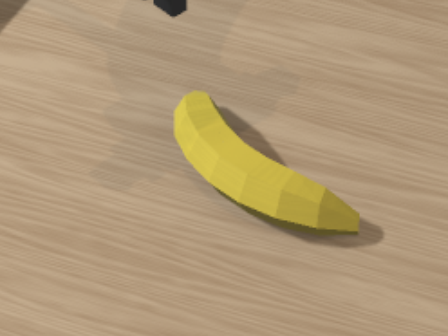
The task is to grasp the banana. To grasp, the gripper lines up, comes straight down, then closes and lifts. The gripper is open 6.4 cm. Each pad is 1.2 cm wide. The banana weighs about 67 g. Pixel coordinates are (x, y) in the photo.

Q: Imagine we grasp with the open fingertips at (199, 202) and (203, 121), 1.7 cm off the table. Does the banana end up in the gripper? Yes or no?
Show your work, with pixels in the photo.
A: Way in: a finger hits the banana at (214, 107).
Answer: No
